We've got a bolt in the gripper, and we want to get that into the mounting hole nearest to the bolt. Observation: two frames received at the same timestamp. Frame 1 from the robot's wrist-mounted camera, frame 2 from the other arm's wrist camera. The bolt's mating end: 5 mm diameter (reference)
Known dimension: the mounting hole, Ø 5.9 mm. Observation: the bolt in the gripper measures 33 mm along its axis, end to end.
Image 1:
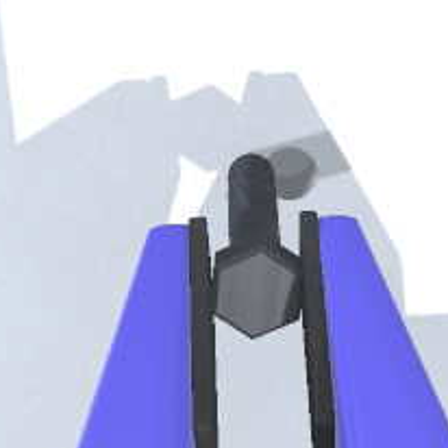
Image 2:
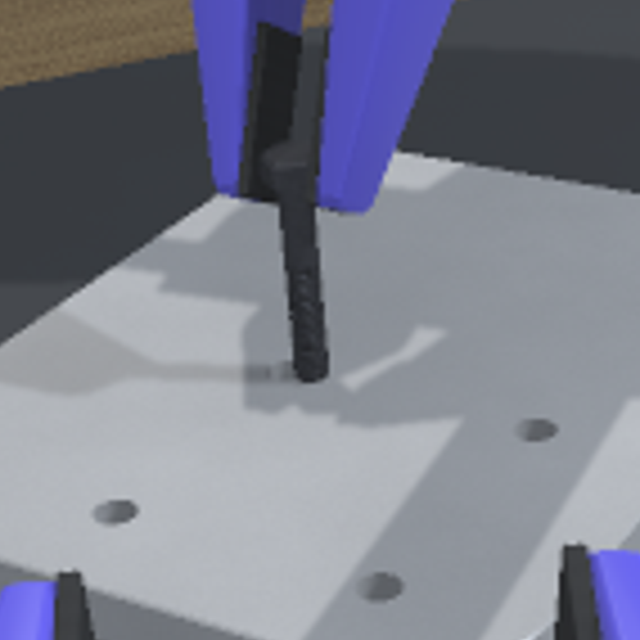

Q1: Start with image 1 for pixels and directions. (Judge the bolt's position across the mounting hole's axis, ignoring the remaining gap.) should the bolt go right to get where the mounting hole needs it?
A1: yes

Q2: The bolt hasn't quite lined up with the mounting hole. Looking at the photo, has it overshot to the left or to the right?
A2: It has overshot to the left.
